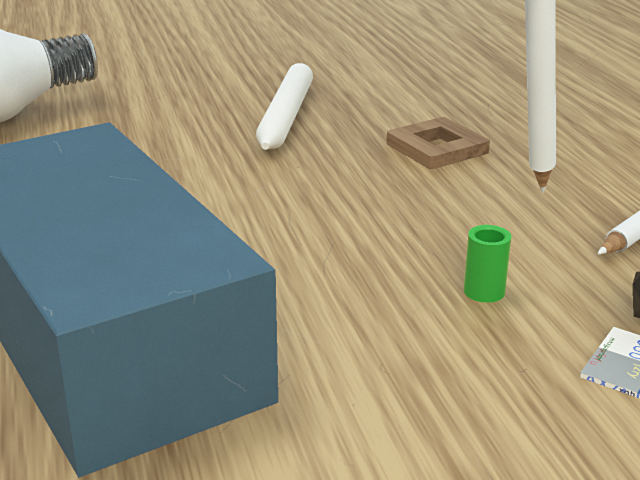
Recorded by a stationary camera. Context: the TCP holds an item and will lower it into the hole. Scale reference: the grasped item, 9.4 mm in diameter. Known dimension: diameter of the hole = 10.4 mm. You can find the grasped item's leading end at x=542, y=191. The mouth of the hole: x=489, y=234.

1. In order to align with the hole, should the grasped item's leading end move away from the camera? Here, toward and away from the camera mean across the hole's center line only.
no
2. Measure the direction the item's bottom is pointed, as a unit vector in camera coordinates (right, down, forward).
[0.17, 0.71, 0.68]
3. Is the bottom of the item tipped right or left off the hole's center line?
right
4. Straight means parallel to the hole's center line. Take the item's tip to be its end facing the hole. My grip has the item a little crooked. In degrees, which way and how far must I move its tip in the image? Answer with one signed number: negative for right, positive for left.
6°
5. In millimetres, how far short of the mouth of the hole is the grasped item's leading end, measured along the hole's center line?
9.7 mm
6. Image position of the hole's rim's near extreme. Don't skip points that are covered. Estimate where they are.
x=488, y=241
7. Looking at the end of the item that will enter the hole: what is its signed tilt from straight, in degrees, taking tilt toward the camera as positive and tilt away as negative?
-17°
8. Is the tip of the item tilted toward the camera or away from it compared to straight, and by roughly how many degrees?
Away from the camera, 17°
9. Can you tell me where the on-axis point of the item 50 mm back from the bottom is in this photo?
x=541, y=80
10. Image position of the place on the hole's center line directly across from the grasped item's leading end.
x=492, y=210
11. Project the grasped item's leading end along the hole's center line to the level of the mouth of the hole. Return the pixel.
x=539, y=215
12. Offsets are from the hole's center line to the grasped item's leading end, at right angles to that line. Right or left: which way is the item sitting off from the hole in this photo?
right
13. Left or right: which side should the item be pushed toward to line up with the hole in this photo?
left
